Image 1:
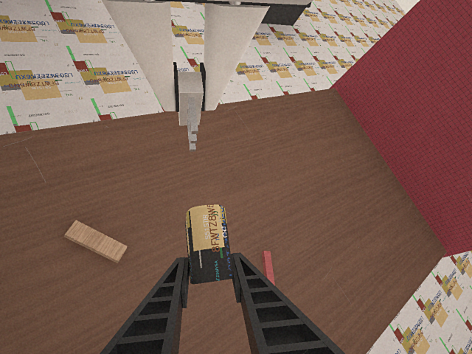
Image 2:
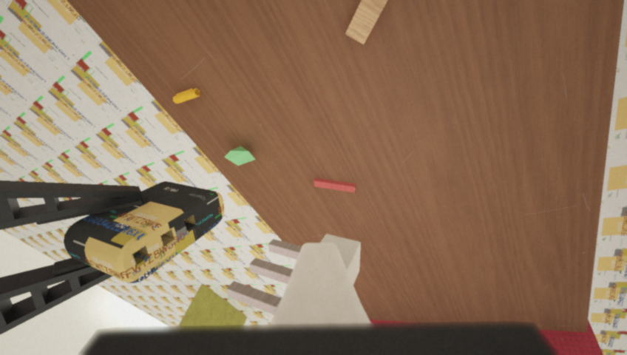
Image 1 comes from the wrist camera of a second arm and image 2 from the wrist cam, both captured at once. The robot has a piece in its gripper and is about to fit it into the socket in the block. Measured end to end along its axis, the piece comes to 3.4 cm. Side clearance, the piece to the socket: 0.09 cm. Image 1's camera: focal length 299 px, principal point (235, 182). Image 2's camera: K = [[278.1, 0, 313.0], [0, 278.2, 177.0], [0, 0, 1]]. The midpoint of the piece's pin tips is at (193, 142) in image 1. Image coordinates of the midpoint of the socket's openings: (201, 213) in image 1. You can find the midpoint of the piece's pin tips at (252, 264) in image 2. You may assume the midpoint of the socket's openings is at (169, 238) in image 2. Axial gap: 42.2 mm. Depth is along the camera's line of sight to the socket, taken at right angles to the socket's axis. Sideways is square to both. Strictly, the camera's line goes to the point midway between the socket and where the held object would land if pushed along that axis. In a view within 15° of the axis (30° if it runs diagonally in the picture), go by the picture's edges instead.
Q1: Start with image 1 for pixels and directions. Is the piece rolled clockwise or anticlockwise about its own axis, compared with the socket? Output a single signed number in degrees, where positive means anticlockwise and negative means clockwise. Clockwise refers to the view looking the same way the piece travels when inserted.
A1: 0

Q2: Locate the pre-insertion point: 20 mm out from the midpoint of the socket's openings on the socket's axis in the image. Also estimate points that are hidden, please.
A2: (197, 178)

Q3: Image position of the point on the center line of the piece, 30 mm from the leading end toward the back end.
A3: (189, 97)

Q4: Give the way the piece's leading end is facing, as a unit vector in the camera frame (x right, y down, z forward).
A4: [0.13, 0.95, -0.28]

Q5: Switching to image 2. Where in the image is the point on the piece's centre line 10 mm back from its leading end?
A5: (277, 272)

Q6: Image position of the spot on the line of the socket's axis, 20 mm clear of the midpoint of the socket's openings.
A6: (205, 249)

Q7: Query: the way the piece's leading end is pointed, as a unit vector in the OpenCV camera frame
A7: [-0.91, -0.14, 0.39]

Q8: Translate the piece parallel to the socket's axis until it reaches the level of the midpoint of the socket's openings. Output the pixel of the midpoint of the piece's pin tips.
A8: (169, 238)

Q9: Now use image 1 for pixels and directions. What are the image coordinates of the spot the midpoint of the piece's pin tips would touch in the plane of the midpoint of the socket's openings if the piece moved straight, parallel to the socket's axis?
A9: (201, 213)
